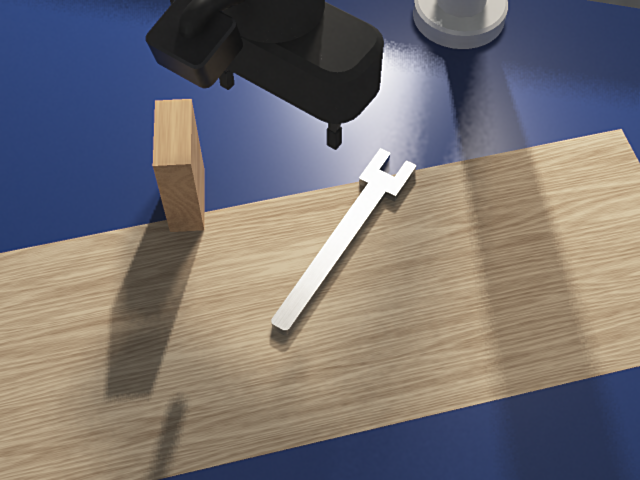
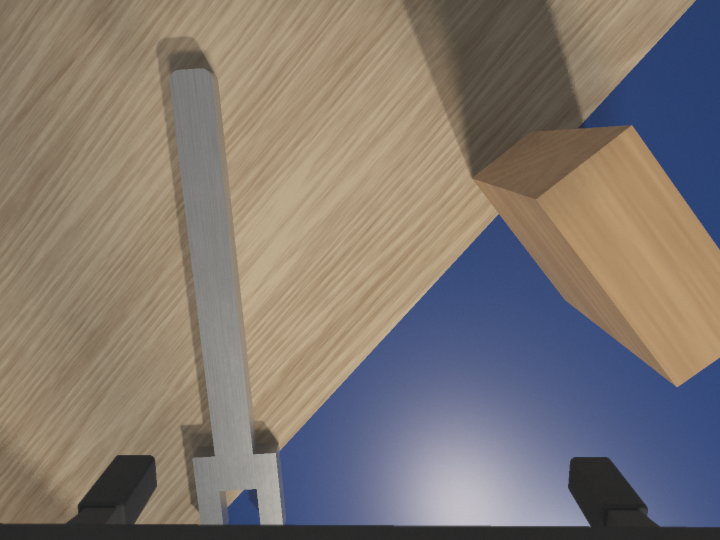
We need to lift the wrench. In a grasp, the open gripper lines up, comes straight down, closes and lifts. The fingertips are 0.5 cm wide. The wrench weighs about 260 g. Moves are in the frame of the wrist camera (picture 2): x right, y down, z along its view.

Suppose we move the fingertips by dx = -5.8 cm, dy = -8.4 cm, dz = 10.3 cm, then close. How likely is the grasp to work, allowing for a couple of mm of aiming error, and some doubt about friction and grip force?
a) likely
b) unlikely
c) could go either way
c

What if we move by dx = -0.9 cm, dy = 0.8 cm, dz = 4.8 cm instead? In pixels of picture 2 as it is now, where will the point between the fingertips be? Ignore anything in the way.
(332, 446)

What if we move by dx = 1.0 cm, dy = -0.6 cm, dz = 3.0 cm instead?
(401, 411)

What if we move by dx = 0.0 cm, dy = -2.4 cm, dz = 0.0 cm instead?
(362, 359)

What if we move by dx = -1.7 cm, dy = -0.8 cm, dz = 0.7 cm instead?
(288, 426)

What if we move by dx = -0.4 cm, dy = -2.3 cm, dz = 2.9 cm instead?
(347, 348)

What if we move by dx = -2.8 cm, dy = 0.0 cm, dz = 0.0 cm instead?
(233, 472)
